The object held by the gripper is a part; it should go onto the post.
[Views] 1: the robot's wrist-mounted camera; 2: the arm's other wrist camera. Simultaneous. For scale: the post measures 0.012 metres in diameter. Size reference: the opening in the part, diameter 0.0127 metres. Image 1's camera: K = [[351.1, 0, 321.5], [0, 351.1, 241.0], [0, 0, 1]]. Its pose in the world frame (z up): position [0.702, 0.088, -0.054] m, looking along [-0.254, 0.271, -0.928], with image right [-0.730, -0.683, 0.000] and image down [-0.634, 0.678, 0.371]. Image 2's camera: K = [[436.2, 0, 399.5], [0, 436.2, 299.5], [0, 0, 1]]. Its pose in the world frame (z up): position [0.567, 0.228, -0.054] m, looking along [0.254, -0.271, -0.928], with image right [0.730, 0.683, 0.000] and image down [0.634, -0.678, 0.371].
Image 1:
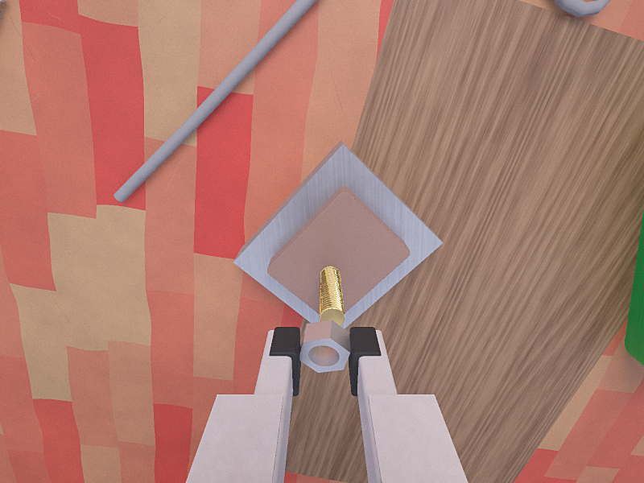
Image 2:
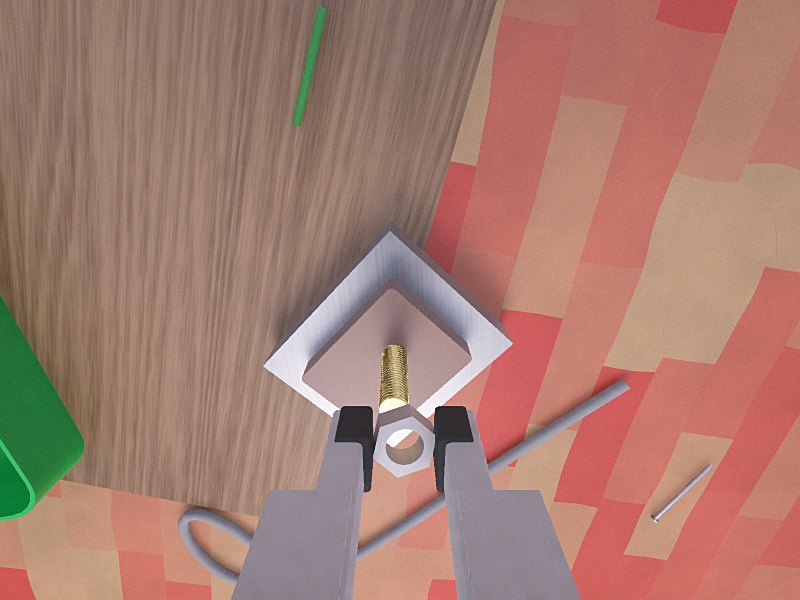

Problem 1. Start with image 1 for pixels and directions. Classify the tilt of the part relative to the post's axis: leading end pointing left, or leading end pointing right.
right

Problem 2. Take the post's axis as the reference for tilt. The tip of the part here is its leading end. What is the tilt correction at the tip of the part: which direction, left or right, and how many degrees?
Left, 6°

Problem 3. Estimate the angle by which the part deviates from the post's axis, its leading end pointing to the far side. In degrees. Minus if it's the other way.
-11

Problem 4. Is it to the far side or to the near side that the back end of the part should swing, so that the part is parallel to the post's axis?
near side

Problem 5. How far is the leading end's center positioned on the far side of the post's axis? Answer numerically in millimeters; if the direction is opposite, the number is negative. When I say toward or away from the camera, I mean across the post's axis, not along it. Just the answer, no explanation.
0.4

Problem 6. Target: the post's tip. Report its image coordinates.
[332, 318]

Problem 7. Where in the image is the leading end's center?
[326, 336]

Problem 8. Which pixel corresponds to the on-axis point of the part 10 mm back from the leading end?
[323, 355]

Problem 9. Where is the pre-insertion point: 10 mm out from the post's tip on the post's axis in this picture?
[332, 331]

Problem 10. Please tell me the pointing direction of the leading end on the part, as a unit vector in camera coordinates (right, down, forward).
[0.10, -0.54, 0.84]

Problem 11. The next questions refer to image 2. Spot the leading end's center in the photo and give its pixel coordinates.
[401, 432]

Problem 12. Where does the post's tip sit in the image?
[393, 410]

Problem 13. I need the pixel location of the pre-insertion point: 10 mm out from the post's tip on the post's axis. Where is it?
[393, 427]

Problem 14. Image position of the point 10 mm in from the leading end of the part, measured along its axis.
[404, 447]

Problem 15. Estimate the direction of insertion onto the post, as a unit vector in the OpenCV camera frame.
[0.00, -0.37, 0.93]

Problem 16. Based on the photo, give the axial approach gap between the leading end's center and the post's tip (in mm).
13.1

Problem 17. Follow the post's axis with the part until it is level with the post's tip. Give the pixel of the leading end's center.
[401, 409]

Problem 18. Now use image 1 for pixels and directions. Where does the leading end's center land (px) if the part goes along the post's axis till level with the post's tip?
[325, 319]

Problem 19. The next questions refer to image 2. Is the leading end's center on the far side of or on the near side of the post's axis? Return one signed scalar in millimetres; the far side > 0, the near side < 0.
-0.5
